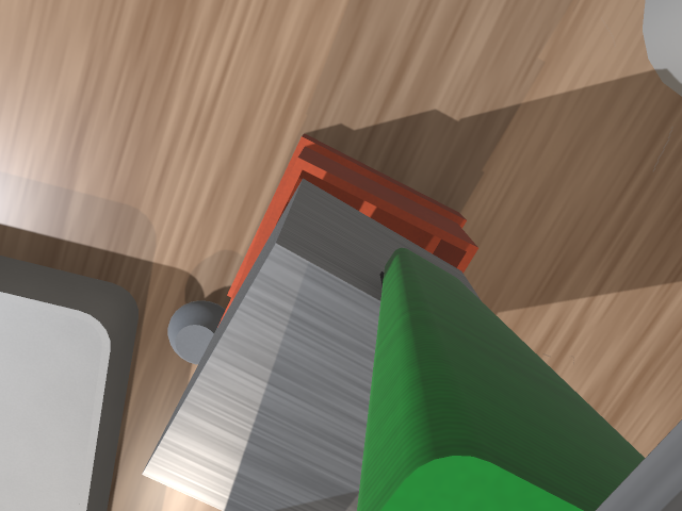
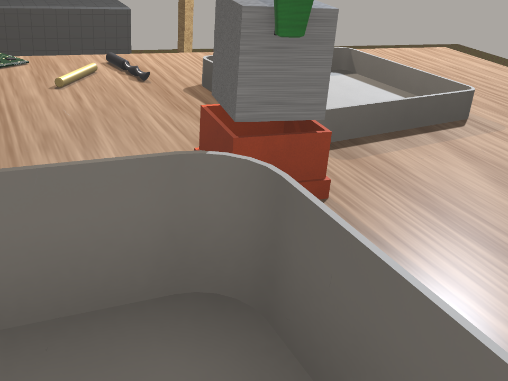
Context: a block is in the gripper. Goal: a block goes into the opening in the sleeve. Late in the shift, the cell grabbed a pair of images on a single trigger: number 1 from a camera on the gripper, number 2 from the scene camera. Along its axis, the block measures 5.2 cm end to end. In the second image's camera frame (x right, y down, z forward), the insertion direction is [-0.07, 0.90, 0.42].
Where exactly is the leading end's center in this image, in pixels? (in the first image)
x=336, y=300
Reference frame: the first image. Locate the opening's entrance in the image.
x=344, y=289
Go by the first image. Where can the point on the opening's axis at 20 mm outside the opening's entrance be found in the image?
x=345, y=323
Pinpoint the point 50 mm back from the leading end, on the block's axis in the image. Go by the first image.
x=334, y=427
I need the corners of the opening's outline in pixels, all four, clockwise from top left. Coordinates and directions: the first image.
x=302, y=169, x=466, y=251, x=380, y=392, x=228, y=324
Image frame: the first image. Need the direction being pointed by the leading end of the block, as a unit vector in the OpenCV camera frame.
[0.00, -0.31, 0.95]
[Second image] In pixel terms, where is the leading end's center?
x=265, y=106
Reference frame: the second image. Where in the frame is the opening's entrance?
x=263, y=117
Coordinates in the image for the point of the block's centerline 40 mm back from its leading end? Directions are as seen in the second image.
x=272, y=25
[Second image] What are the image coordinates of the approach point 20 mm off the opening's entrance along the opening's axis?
x=267, y=78
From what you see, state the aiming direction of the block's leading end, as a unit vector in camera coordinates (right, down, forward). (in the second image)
[-0.07, 0.90, 0.42]
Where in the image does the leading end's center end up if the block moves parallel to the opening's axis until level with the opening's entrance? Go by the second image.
x=264, y=116
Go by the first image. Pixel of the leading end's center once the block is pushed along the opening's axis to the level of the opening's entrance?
x=337, y=292
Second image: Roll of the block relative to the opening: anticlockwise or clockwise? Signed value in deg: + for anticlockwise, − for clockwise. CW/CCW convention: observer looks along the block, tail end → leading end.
-4.0
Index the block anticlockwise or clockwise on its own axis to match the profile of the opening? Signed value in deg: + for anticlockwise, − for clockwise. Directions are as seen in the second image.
4.0
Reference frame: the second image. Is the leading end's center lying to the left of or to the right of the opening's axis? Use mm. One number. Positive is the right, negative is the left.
0.5
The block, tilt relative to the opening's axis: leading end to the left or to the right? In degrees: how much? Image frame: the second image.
0.0°
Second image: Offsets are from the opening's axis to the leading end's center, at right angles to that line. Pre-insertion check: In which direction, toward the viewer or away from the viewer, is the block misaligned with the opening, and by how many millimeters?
Away from the viewer, 2.1 mm
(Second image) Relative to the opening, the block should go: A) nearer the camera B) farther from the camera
A
